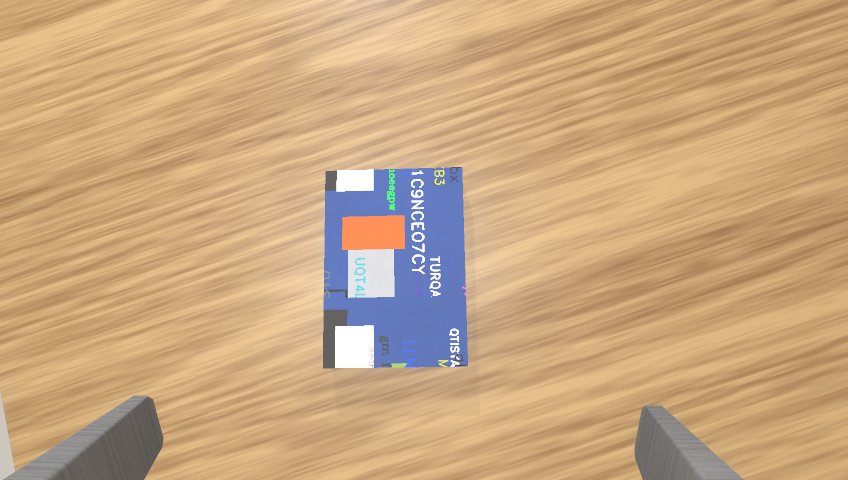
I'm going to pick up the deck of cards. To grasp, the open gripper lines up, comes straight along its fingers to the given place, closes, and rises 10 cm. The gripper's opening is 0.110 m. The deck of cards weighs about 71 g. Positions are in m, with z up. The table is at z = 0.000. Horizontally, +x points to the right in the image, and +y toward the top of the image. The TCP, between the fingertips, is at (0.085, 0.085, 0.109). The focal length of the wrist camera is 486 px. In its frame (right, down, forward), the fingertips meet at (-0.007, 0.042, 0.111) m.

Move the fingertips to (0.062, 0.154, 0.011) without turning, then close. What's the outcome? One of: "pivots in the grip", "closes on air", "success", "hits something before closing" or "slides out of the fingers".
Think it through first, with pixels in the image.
Open fingertips: (246, 214) and (488, 214)
Their height above the table: 0.011 m
Way in: clear.
The fingers overlap it by 0.012 m from their tips.
Width at the pads: 0.062 m
Once gripped, the pads press on it about 5° from head-on.
Weight: about 71 g
Center of mass: (396, 267)
The pads can hold that.
Answer: success

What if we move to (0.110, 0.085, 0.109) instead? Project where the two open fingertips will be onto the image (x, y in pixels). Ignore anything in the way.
(262, 420) and (751, 430)

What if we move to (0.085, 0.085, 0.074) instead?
(224, 394) and (591, 401)

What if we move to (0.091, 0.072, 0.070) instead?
(248, 436) and (611, 445)

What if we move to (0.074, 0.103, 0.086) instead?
(173, 335) and (562, 340)

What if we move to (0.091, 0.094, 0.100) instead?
(203, 374) and (644, 382)

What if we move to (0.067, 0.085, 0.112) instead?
(73, 421) and (560, 432)
